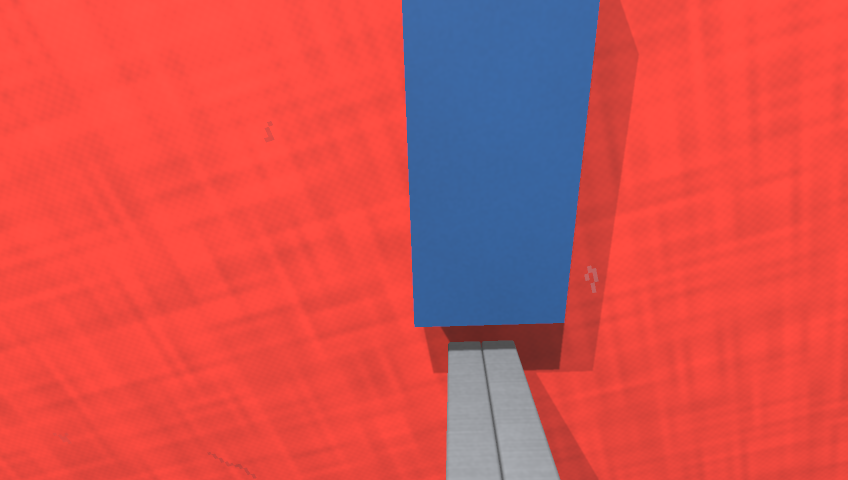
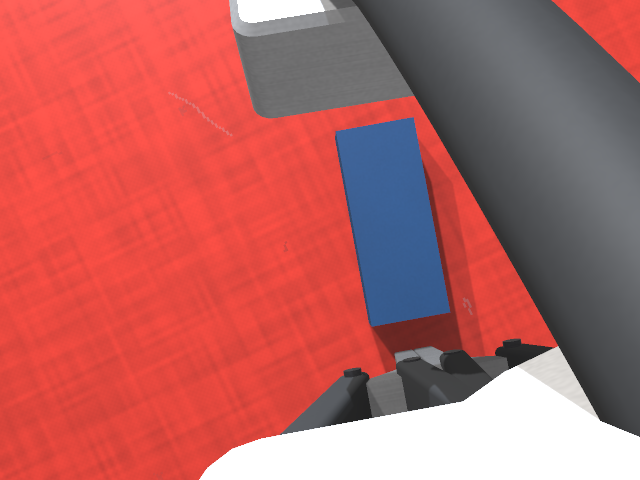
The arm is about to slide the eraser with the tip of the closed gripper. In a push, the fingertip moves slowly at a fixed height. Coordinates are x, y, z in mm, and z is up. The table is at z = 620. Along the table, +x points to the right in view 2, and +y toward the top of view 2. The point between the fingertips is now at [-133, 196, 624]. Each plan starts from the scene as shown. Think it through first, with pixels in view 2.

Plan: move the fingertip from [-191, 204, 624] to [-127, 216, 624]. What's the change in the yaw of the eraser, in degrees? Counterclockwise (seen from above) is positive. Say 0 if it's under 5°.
Center of mass: [390, 222]
Path: [229, 348] to [436, 310]
Looking along the push, its line passes 29 mm right of the center of mass.
Pushing on the right turns it counterclockwise.
Answer: 38

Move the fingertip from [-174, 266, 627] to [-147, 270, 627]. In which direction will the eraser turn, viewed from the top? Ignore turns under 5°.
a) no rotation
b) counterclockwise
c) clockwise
Center of mass: [390, 222]
Path: [283, 147] to [370, 131]
Looking along the push, its line passes 28 mm left of the center of mass.
Pushing on the left turns it clockwise.
Answer: c

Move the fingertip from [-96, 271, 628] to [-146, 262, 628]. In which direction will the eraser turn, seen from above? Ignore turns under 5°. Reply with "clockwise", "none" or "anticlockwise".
Center of mass: [390, 222]
Path: [540, 130] to [377, 159]
Looking along the push, its line passes 19 mm right of the center of mass.
Pushing on the right turns it counterclockwise.
Answer: anticlockwise

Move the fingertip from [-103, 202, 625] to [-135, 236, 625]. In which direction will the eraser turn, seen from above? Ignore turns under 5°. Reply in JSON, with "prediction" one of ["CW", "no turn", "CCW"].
Center of mass: [390, 222]
Path: [515, 355] to [410, 244]
The line of the push goes through the center of mass.
The fingertip meets that side 57° from head-on, so it slides along it, and the force ends up left of the center of mass.
That turns it clockwise.
Answer: {"prediction": "CW"}

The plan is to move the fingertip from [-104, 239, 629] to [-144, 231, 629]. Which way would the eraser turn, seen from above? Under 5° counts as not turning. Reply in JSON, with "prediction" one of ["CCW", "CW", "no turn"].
Center of mass: [390, 222]
Path: [514, 236] to [382, 260]
Looking along the push, its line passes 11 mm left of the center of mass.
Pushing on the left turns it clockwise.
Answer: {"prediction": "CW"}
